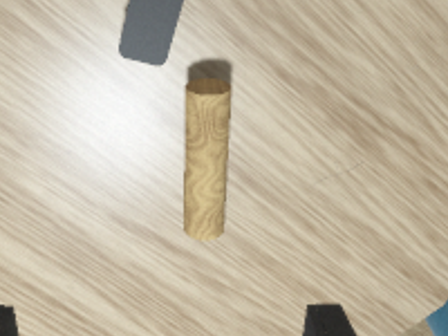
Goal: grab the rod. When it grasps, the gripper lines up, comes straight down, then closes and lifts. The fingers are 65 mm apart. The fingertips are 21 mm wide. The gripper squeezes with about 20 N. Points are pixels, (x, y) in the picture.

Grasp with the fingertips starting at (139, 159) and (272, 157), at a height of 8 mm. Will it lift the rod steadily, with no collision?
Yes
